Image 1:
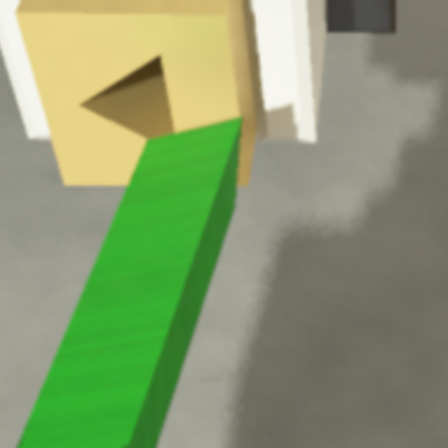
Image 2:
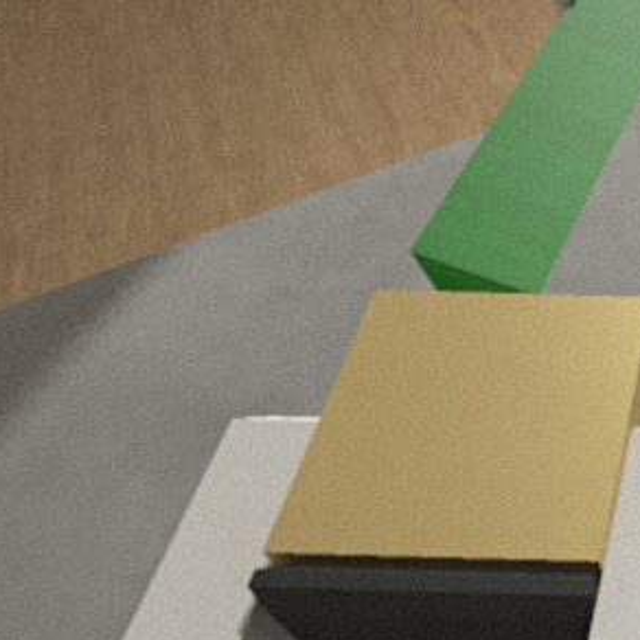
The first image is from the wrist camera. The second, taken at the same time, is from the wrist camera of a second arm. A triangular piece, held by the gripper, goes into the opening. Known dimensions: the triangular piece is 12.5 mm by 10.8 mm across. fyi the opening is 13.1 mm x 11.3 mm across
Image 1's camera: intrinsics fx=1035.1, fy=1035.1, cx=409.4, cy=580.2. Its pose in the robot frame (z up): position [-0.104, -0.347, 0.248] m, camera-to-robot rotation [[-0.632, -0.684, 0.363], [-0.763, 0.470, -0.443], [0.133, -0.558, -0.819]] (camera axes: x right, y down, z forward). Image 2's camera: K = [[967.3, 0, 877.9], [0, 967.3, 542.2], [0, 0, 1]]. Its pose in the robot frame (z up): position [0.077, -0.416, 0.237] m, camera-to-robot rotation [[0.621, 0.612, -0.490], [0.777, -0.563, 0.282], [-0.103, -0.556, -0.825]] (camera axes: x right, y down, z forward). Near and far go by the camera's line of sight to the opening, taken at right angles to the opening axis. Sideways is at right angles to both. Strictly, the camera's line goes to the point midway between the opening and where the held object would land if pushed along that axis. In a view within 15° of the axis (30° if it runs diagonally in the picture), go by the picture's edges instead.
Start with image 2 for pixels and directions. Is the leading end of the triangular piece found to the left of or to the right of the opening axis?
left
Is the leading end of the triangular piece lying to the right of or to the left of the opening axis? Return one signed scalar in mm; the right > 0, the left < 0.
-9
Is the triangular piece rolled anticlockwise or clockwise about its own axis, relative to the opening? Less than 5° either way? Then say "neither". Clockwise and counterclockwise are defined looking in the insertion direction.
clockwise
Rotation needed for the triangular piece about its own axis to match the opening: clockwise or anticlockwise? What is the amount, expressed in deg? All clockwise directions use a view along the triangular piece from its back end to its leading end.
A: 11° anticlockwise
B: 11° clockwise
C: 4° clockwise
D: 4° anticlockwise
A
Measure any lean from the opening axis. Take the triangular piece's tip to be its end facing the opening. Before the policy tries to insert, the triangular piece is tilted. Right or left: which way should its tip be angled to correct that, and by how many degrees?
Right, 7 degrees
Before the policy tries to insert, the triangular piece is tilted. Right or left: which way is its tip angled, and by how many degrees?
Left, 7 degrees
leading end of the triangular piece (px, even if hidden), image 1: (209, 151)
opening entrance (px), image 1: (139, 105)
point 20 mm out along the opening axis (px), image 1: (112, 205)
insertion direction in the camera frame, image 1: [0.00, -0.82, 0.58]
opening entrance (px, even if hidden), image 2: (548, 380)
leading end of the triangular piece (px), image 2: (472, 304)
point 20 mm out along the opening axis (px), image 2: (586, 241)
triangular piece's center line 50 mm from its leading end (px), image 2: (615, 49)
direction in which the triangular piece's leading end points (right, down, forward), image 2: [-0.13, 0.81, -0.57]
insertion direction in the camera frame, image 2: [-0.02, 0.84, -0.54]
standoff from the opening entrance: 10 mm
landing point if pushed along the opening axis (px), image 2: (446, 376)
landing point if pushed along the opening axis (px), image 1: (218, 105)
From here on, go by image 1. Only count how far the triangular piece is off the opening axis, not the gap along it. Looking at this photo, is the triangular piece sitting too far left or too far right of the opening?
It's sitting too far right.
